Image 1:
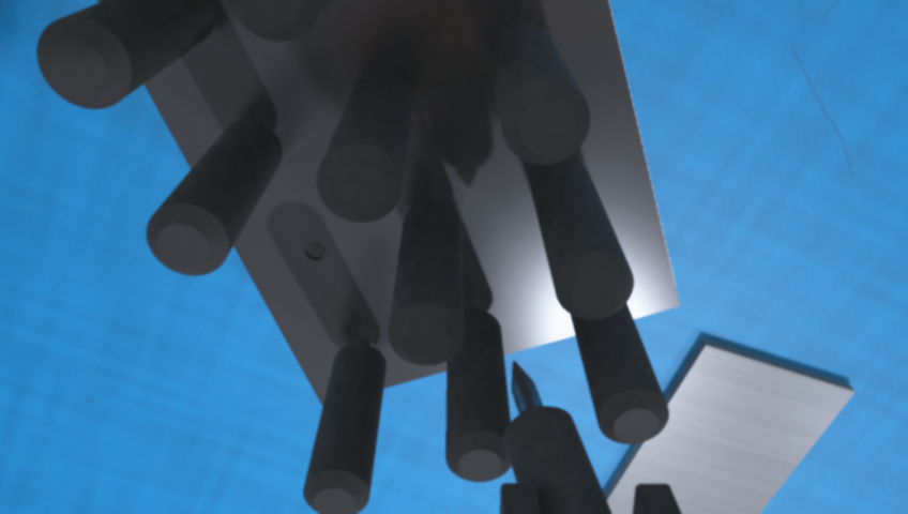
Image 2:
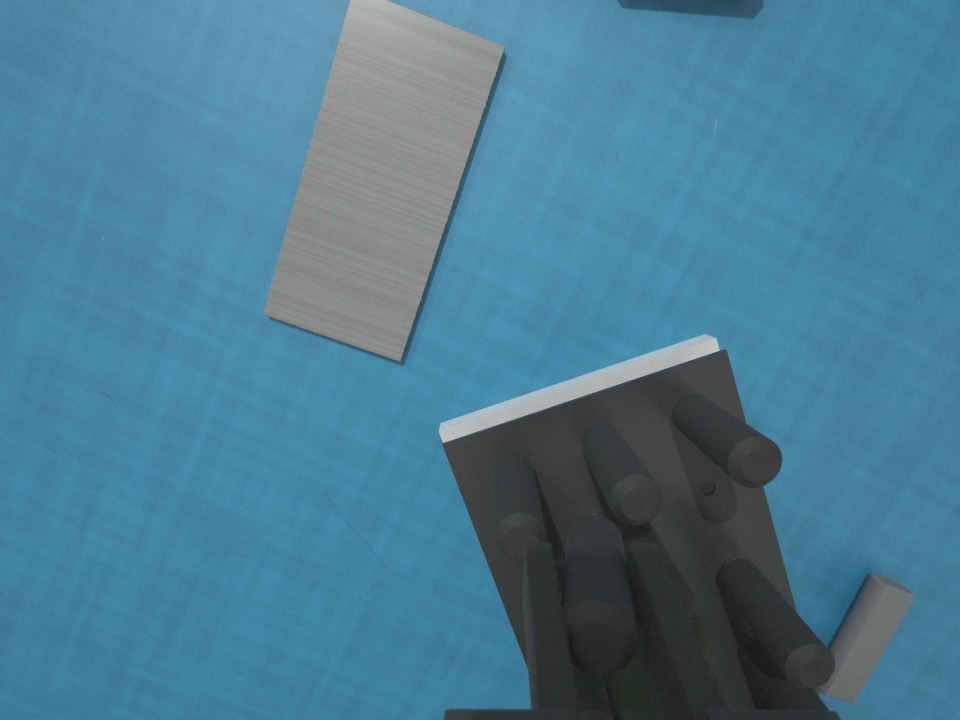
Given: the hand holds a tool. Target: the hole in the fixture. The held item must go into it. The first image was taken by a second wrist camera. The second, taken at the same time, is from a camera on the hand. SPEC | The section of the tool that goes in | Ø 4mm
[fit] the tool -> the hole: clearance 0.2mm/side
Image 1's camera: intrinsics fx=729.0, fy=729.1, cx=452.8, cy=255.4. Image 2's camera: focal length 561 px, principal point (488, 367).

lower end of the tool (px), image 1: (514, 362)
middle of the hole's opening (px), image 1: (315, 250)
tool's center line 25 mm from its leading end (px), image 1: (557, 484)
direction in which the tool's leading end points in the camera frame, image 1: [-0.17, -0.56, 0.81]
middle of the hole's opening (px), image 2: (707, 488)
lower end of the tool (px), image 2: (593, 514)
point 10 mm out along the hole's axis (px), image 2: (722, 504)
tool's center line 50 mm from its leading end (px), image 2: (598, 639)
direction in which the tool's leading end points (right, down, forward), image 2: [0.17, -0.09, 0.98]
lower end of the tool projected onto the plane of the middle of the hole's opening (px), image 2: (574, 468)
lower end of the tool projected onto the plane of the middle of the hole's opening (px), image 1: (503, 277)

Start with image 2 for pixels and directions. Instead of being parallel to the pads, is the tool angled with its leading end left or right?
right

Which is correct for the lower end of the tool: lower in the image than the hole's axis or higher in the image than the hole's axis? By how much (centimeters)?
higher, 0.59 cm

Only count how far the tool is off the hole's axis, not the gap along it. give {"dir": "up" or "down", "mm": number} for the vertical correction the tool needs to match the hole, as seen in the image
{"dir": "down", "mm": 5.9}

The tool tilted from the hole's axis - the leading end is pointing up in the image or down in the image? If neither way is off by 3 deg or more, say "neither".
down

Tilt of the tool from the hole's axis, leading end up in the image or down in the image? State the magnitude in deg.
down, 6 deg

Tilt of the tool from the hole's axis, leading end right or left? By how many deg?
right, 10 deg

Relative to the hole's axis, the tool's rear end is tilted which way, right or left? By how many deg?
left, 10 deg

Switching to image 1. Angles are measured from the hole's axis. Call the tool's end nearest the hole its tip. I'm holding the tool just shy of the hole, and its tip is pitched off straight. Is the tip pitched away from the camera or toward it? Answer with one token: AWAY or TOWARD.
TOWARD

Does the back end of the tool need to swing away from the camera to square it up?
No

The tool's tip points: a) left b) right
a

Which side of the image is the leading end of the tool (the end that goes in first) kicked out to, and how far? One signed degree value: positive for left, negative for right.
11°
